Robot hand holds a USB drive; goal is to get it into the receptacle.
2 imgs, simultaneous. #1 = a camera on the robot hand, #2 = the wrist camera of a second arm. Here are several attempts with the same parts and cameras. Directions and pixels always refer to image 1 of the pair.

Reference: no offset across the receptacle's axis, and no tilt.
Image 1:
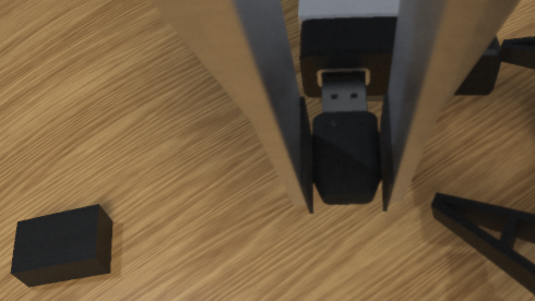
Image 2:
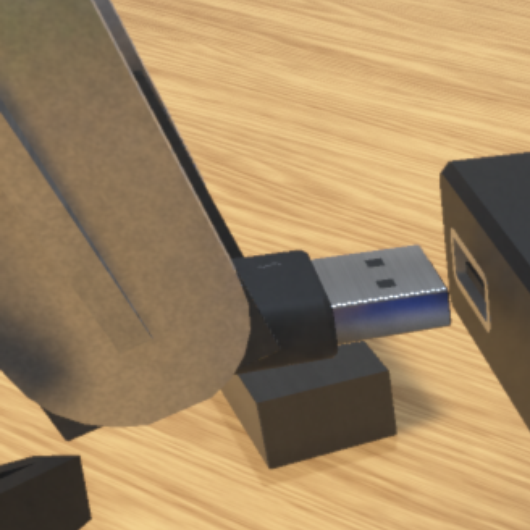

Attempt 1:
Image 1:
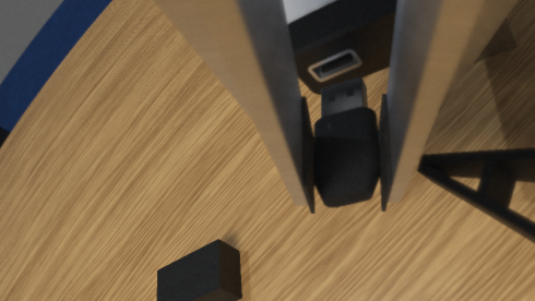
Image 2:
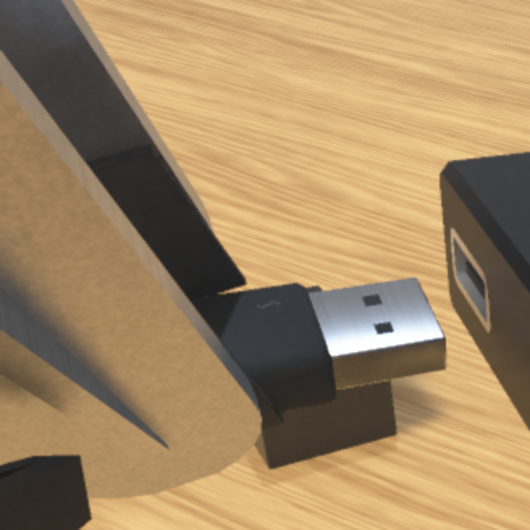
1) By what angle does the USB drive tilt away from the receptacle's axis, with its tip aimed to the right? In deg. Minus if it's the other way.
0
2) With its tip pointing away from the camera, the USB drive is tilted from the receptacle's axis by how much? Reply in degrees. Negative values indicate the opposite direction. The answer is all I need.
0
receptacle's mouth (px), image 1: [335, 65]

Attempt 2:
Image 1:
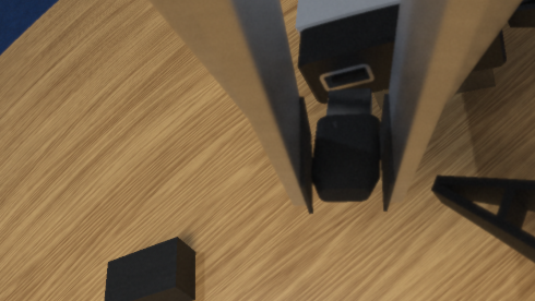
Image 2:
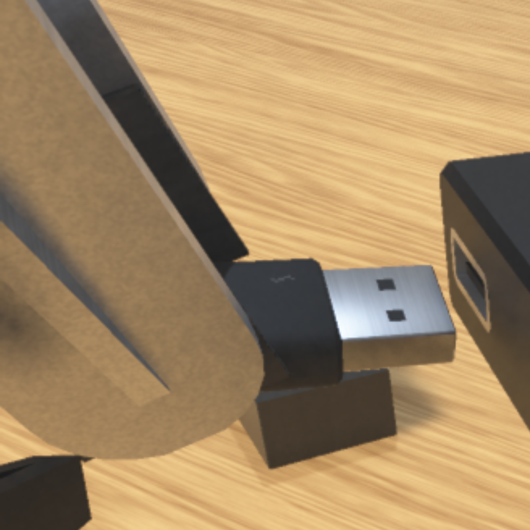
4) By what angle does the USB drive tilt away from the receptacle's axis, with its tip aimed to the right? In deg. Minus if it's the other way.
3
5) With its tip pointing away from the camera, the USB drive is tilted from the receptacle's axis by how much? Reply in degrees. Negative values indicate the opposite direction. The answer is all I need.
5
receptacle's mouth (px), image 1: [346, 77]

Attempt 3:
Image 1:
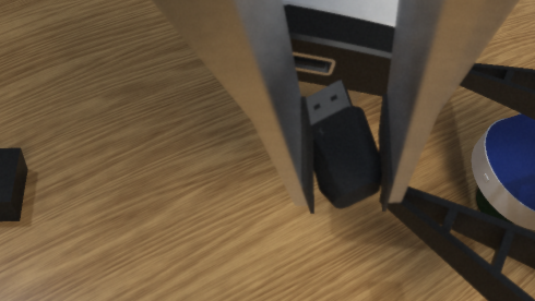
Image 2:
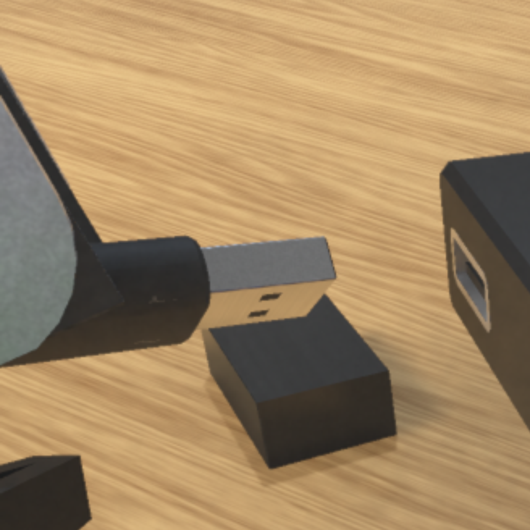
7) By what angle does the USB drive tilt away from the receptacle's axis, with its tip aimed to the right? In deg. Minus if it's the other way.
-11
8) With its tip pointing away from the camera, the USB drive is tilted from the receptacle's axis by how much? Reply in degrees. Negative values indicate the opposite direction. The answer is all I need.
4
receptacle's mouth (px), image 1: [310, 64]

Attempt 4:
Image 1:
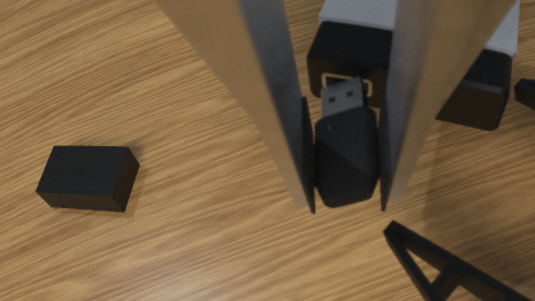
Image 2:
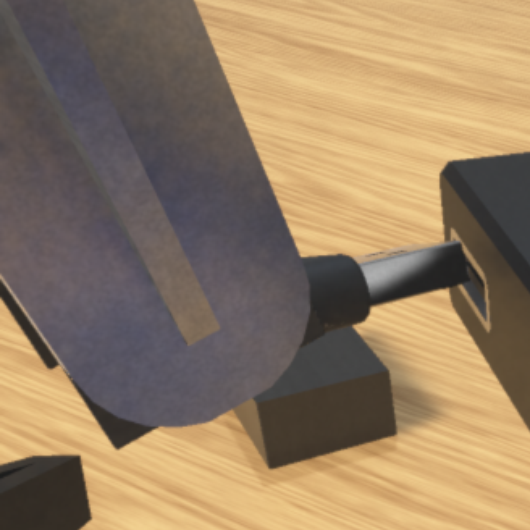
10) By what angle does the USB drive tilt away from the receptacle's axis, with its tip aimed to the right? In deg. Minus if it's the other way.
-15
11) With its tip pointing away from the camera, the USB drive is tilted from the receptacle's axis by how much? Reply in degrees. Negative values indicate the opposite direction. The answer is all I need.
6
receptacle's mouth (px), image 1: [346, 84]
